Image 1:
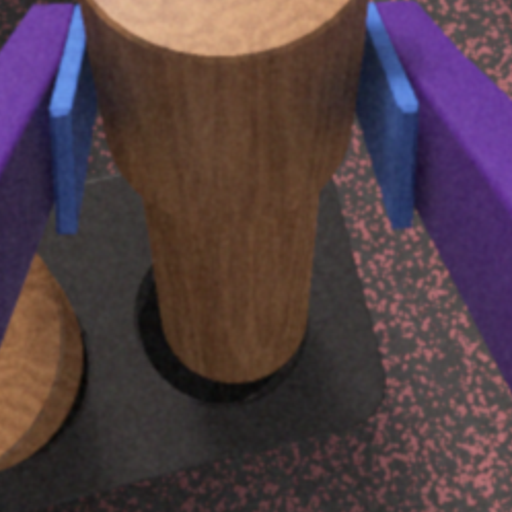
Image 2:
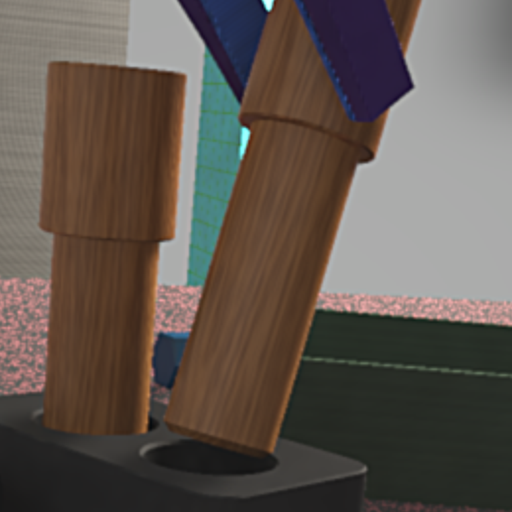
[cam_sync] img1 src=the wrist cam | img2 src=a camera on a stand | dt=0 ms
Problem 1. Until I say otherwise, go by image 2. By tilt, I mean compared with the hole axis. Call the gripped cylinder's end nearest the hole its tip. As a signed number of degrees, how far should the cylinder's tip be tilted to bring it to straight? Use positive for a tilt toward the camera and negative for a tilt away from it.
-12.6°
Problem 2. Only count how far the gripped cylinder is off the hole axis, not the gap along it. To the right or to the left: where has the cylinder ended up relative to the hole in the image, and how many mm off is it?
To the right, 1.1 mm
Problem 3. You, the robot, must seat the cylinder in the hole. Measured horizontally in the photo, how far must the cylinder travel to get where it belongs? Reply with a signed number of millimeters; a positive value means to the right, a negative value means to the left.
-1.1 mm
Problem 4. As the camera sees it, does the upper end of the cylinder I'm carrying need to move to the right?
No
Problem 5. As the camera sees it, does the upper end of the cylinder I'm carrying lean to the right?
Yes
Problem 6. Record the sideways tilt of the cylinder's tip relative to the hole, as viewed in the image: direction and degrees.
Left, 11.7°
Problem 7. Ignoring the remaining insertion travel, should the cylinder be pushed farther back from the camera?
Yes.
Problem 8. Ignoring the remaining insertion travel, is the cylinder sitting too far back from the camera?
No.
